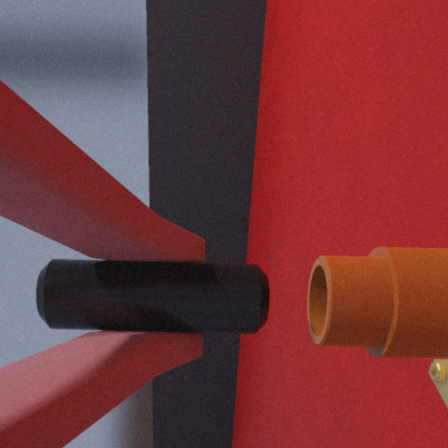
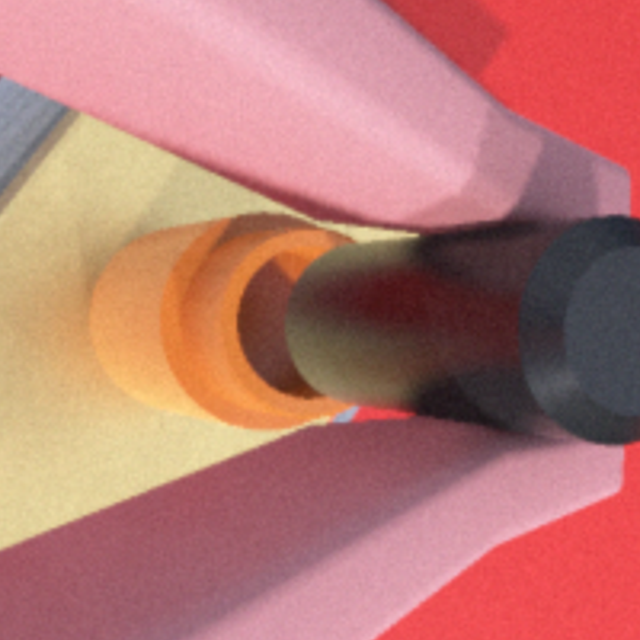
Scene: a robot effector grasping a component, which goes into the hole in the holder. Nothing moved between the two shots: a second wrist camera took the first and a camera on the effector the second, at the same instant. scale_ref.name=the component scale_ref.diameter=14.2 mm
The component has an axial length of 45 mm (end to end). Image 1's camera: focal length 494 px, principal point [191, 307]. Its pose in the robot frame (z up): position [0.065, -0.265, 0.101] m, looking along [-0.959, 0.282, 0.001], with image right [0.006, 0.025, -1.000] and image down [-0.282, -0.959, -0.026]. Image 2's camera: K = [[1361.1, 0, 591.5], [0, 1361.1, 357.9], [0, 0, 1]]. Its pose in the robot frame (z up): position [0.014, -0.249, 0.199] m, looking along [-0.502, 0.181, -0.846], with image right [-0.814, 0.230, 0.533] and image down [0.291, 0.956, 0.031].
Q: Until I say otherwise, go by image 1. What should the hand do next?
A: It's lined up and straight, so guide it straight in.
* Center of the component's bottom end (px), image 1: [265, 299]
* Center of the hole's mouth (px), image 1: [317, 300]
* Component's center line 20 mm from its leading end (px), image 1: [166, 296]
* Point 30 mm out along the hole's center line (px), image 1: [169, 296]
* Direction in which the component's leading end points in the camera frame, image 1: [1.00, 0.03, 0.01]
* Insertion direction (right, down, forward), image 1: [1.00, 0.03, 0.00]
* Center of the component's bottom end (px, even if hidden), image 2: [355, 323]
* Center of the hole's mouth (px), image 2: [312, 322]
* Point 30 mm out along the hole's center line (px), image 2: [454, 326]
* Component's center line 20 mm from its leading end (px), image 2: [455, 326]
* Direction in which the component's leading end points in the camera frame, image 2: [-0.53, -0.03, 0.85]
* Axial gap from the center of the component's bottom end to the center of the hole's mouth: 11 mm
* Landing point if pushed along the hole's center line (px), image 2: [312, 322]
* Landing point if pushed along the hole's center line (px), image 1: [317, 300]
